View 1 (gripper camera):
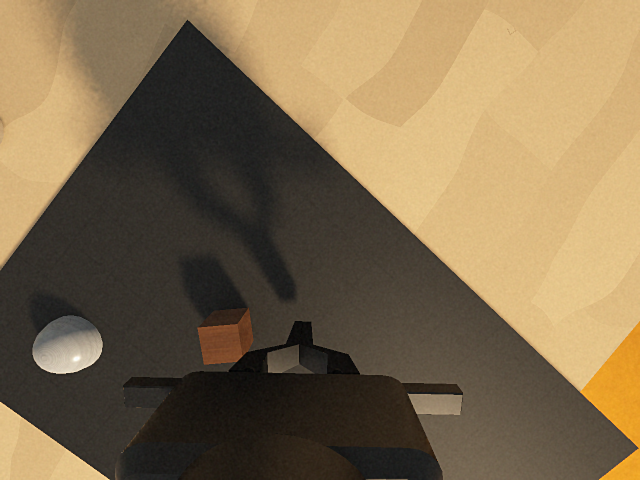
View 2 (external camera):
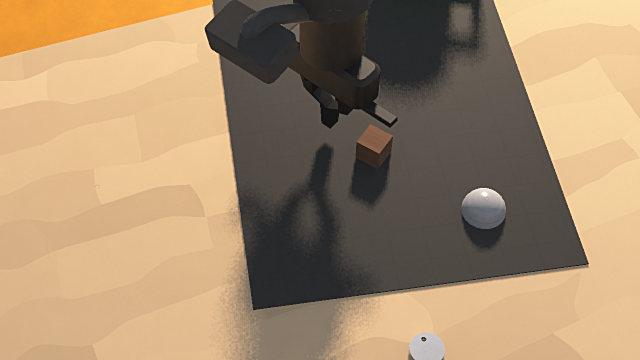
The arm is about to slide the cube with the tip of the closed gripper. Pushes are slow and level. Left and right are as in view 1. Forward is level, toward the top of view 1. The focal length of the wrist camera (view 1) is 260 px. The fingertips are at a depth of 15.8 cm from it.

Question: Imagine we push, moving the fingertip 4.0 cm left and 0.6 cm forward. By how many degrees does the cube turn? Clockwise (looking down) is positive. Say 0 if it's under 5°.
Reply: -20

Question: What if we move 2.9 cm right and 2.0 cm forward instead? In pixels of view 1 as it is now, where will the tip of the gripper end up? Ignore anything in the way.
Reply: (350, 298)

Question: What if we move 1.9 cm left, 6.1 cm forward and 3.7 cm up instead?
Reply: (251, 240)
